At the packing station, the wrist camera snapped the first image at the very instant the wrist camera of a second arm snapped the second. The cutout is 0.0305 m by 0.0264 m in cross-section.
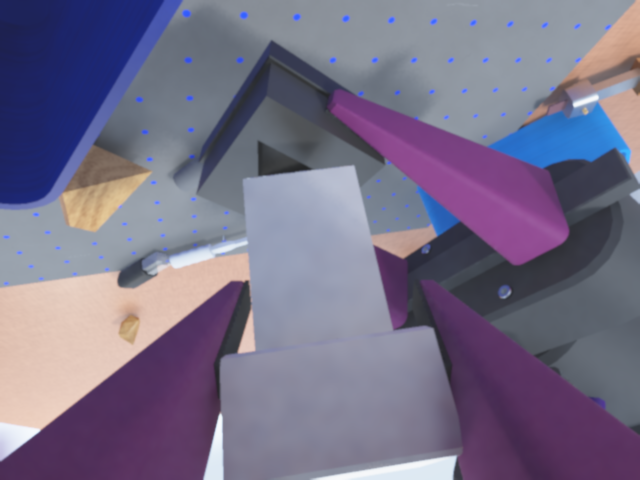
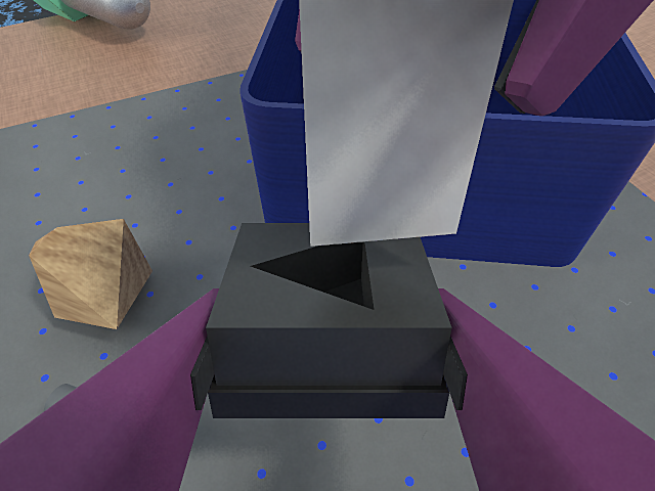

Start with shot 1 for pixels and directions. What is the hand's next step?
Tilt the held triangular peg's tail end 9° to the left and 6° nearer to the camera, pivoting on its tip. Turn it 37° clockwise, as seen from its tail end. Shift the held triangular peg 4.0 mm to the left and 9.1 mm further from the camera. Then slide it straight in.
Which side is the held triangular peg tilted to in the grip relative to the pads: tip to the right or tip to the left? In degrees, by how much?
9° left
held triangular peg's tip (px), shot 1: (300, 189)
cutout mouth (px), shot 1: (286, 180)
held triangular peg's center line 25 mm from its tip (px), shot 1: (312, 269)
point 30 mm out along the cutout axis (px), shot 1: (280, 261)
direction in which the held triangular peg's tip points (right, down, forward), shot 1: [-0.14, -0.86, 0.50]
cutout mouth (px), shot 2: (328, 266)
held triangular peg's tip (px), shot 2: (375, 216)
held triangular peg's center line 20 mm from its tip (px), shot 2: (382, 129)
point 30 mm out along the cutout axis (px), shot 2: (328, 133)
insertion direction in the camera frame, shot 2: [0.00, 0.85, 0.52]
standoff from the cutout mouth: 12.0 mm
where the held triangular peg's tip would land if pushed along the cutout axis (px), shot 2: (372, 263)
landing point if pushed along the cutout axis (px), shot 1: (301, 159)
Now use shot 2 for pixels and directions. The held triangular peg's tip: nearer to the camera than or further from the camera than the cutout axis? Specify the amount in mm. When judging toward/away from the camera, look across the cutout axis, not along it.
1.7 mm further
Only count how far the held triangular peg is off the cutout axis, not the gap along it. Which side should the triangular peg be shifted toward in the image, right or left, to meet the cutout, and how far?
Left, 9.8 mm
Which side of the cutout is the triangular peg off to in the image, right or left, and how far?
Right, 9.8 mm
